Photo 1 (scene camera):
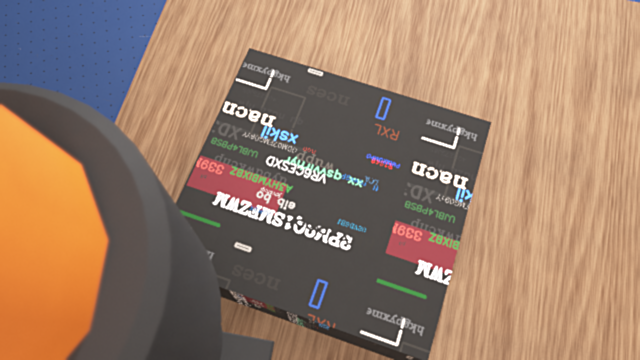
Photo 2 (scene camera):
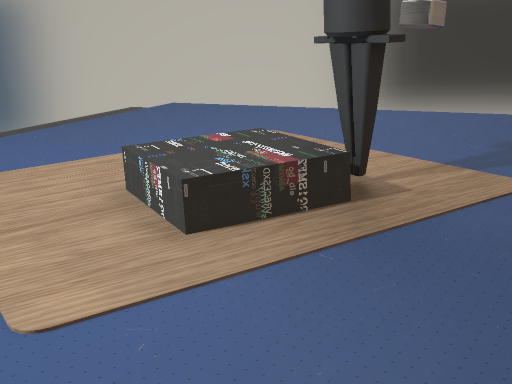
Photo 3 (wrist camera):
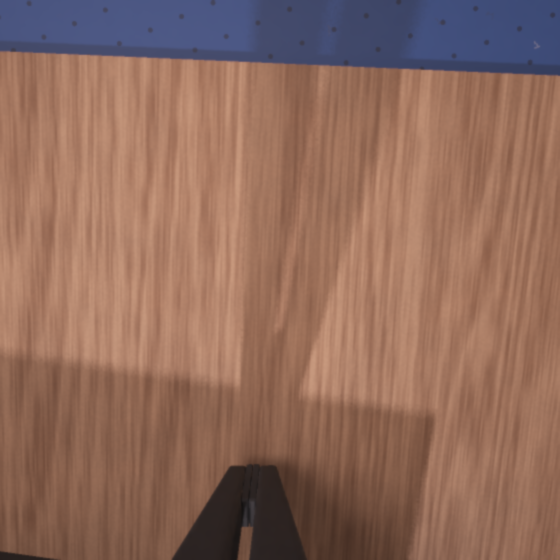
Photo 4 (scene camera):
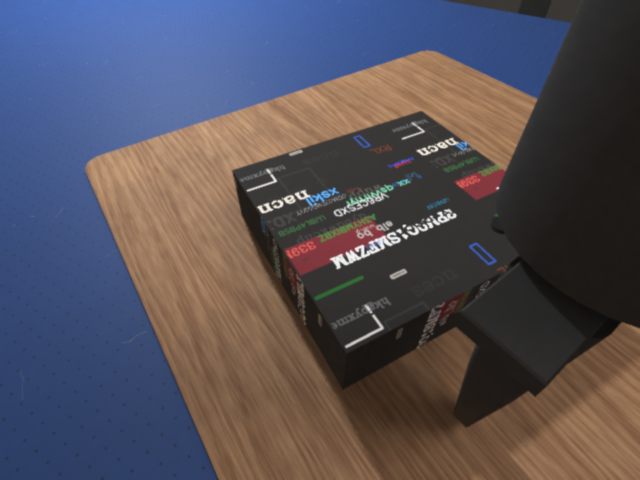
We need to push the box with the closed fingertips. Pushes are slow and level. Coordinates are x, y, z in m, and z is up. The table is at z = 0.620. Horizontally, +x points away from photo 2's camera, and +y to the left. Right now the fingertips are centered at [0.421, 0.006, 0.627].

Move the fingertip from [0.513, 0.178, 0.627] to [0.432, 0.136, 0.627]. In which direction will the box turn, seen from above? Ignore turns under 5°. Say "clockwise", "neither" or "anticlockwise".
neither
